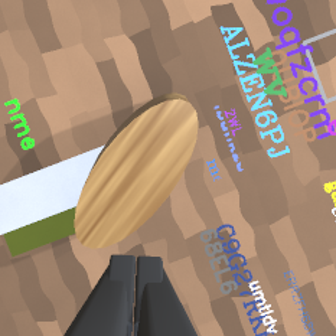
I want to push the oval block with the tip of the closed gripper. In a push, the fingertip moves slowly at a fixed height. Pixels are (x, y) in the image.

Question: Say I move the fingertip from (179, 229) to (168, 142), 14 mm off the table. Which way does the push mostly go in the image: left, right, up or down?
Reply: up

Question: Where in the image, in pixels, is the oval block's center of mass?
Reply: (136, 166)

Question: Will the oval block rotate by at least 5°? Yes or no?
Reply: Yes
